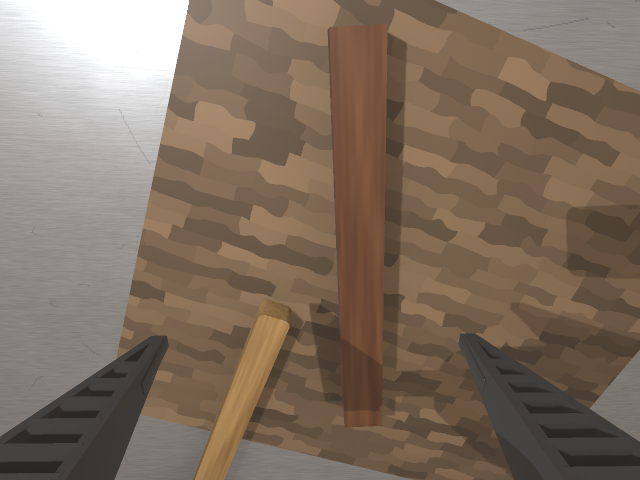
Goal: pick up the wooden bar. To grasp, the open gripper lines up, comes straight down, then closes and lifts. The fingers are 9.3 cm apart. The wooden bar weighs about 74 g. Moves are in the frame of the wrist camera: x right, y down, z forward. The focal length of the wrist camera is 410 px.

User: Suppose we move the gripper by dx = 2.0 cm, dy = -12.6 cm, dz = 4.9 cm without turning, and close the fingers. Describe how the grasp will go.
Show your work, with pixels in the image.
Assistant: Open fingertips: (255, 26) and (466, 27)
Their height above the table: 0.6 cm
Way in: clear.
The fingers overlap it by 1.8 cm from their tips.
Width at the pads: 2.2 cm
Once gripped, the pads press on it head-on.
Weight: about 74 g
Center of mass: (359, 259), 11.2 cm horizontally from the middle of where it's gripped
The pads can hold that.
Answer: It's held firmly, and lifts cleanly.

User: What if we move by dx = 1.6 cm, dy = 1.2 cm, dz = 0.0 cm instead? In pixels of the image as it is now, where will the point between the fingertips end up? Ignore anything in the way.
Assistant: (363, 378)

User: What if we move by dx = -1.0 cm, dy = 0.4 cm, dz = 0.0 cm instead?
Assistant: (283, 351)
